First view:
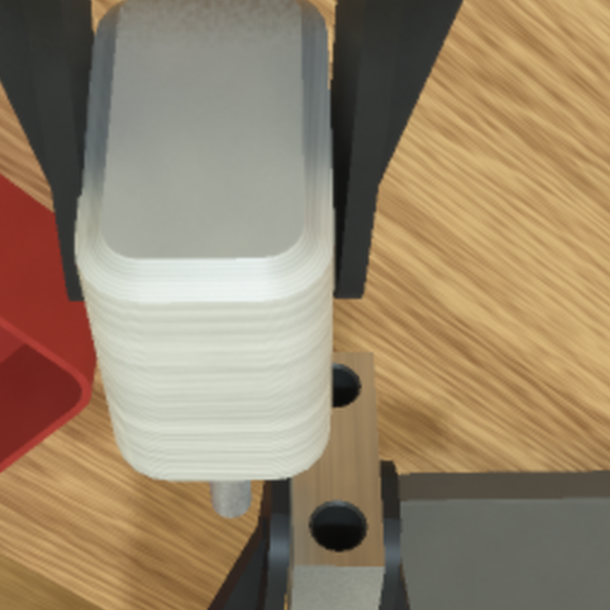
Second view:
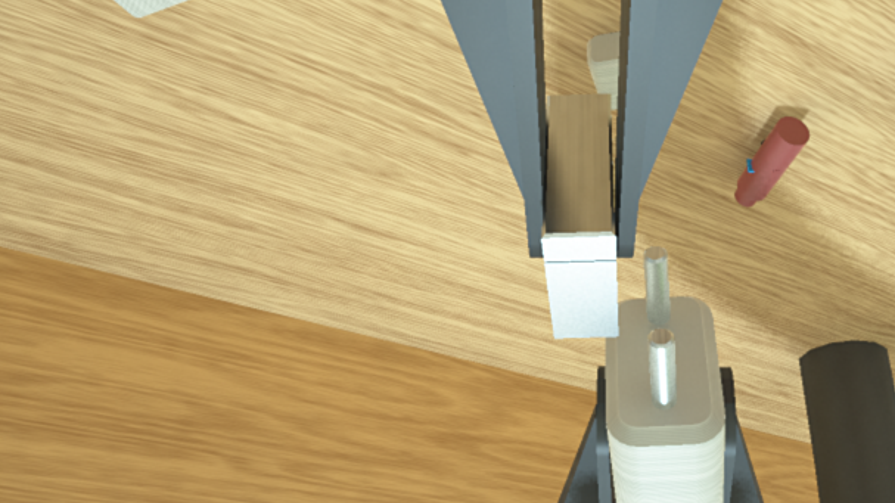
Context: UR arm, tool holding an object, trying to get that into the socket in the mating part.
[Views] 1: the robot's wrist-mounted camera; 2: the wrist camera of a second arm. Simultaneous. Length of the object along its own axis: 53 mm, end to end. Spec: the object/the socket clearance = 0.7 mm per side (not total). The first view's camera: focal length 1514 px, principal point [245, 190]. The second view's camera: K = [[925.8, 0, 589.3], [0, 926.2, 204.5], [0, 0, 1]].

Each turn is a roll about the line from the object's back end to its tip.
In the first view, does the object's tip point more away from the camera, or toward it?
Away
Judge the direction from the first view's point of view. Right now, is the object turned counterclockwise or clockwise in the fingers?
Clockwise
